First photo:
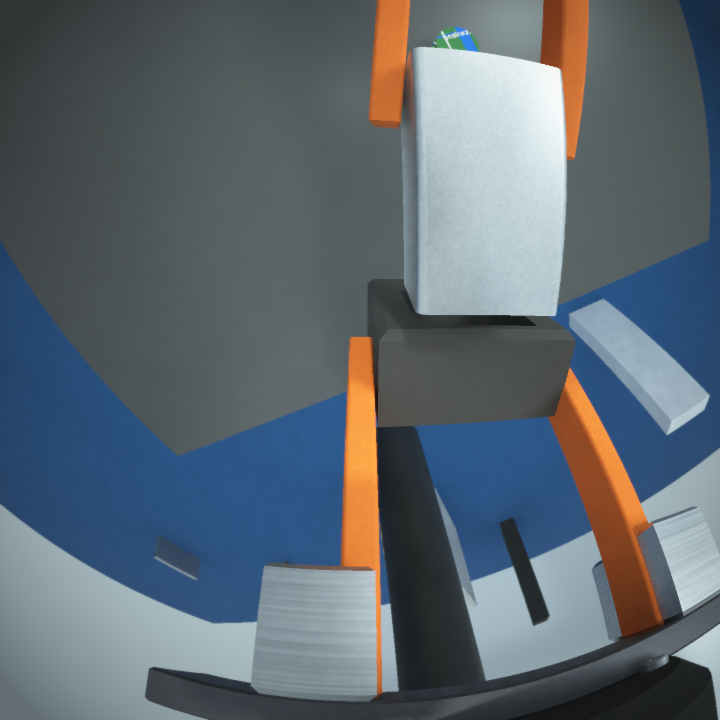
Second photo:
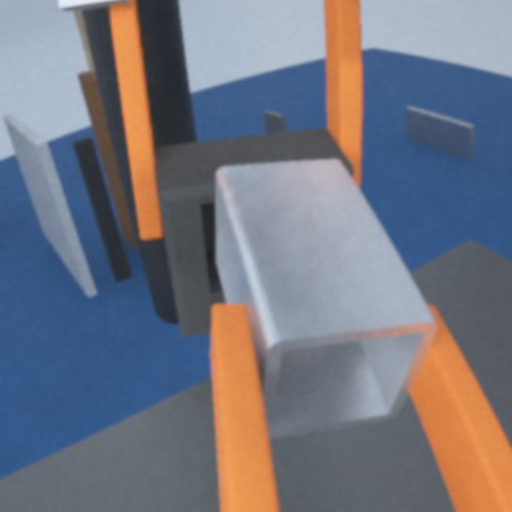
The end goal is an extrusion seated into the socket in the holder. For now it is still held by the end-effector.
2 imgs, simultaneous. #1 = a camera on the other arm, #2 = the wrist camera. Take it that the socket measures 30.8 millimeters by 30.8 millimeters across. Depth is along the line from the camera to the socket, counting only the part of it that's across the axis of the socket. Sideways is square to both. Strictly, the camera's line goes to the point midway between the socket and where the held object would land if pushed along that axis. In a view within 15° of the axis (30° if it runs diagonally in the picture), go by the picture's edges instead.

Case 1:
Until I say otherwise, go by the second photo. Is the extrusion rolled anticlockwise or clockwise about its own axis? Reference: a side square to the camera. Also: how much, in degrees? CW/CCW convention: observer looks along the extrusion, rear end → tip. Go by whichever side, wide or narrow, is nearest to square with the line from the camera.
22° clockwise

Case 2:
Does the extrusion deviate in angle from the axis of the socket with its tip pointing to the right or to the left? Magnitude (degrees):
1° left

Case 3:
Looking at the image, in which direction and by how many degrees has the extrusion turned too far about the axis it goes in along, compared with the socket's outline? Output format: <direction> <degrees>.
clockwise 3

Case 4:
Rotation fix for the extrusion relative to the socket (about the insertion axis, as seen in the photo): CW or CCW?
CCW

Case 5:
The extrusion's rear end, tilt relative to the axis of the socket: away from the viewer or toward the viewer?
Away

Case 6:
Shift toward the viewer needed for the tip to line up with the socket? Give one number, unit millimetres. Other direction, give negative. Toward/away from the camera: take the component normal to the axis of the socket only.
-12.7

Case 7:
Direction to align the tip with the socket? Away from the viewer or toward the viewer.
Away

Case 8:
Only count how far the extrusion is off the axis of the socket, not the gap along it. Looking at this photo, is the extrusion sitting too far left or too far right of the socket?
It's sitting too far right.

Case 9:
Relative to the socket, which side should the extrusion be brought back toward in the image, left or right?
Left

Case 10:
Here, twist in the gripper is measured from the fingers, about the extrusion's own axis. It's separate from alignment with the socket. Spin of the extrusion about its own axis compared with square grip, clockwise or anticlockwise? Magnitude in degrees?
3° anticlockwise
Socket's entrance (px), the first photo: (462, 305)
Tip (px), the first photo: (472, 295)
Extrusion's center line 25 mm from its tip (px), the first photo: (476, 186)
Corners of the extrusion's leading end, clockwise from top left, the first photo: (403, 281), (509, 283), (559, 316), (416, 314)
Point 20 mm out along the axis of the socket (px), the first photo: (468, 233)
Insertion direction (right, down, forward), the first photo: [0.01, 0.89, 0.45]
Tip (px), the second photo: (277, 215)
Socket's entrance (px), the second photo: (262, 244)
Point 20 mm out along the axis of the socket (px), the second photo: (279, 295)
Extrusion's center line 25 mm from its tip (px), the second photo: (306, 286)
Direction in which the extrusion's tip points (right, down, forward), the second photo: [-0.11, -0.75, 0.66]
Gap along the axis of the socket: 6.8 mm
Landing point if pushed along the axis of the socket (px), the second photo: (271, 200)
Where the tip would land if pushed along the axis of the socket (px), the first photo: (469, 322)

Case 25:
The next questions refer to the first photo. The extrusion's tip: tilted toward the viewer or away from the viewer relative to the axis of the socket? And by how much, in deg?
1° toward
